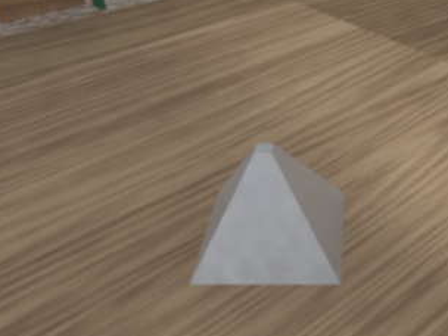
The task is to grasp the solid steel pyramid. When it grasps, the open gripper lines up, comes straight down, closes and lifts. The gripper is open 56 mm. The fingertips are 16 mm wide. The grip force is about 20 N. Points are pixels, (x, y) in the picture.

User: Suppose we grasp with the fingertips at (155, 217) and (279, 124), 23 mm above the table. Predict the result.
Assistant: It slips out of the fingers as they lift.
